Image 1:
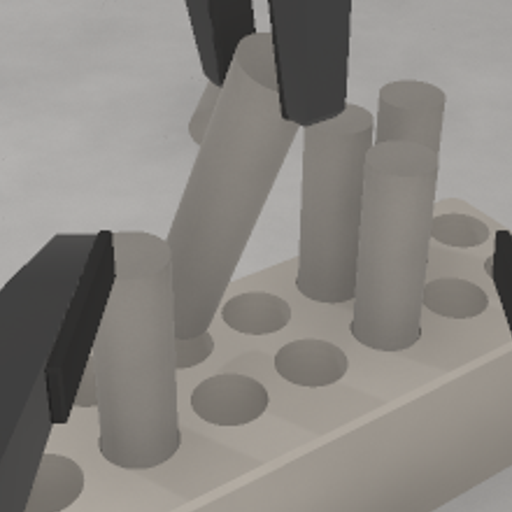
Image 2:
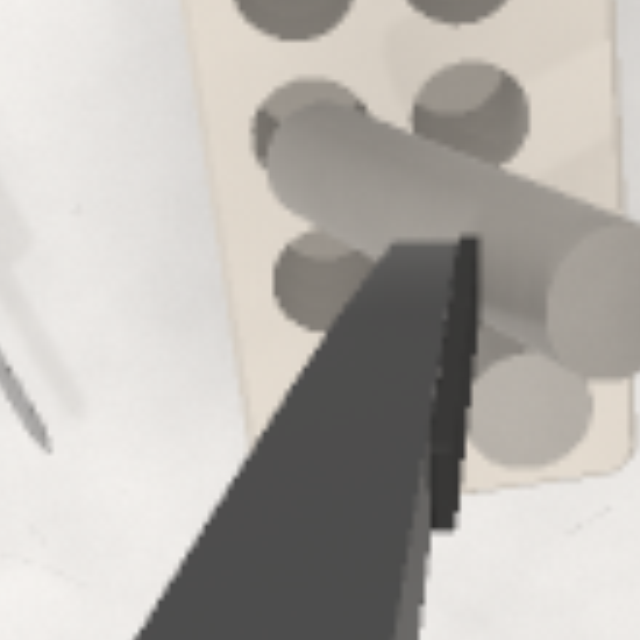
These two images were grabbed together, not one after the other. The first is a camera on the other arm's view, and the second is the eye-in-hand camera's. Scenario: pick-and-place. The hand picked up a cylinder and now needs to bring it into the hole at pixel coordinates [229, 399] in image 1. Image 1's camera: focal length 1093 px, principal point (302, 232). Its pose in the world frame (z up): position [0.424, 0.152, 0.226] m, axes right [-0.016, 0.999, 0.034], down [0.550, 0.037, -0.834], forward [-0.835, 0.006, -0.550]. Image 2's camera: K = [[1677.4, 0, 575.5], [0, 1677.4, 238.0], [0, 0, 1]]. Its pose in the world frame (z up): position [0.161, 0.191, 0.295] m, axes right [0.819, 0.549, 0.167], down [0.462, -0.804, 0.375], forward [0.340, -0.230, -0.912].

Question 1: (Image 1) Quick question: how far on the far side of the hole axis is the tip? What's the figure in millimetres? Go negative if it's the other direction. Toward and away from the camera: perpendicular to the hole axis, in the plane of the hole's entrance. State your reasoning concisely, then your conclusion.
Image 1: tip at (177, 310), hole at (229, 399)
Image 2: tip at (322, 161), hole at (471, 118)
Let g be the gap along the axis, d the offset away from image 1's camera, and s the offset to the right in image 1
s ≈ -12.1 mm
In image 1 it looks 21.9 mm out along the axis: 0.74 g + 0.67 d + 0.02 s = 21.9
In image 2 it looks -1.4 mm out along the axis: 0.33 g - 0.67 d - 0.67 s = -1.4
Solving: g = 11.8 mm, d = 20.0 mm
Answer: 20.0
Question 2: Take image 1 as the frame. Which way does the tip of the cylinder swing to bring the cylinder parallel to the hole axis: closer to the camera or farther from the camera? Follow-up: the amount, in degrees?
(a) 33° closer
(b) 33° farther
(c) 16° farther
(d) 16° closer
d
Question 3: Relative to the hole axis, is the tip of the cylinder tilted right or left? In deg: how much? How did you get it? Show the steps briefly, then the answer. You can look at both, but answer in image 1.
Tip at (177, 310)
50 mm back along its center line: (233, 174)
If it were straight, that would be at (171, 131)
The difference has a component of 60.9 px right
At about 4.59 px/mm, that's 60.9 / 4.59 = 13.3 mm
Its rear end leans asin(13.3 / 50) = 15° that way, so its tip points left
Answer: left, 15°
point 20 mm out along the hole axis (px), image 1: (229, 333)
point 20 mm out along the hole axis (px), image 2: (486, 161)
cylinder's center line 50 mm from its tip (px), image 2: (478, 236)
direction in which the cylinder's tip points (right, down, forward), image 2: [-0.51, -0.22, 0.83]
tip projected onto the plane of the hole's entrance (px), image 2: (320, 135)
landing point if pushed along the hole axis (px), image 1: (179, 347)
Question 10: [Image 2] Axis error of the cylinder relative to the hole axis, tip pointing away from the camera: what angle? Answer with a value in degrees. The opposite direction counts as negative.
3
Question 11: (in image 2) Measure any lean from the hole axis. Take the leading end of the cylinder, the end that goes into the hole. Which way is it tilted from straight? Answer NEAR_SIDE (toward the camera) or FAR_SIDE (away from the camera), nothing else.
FAR_SIDE
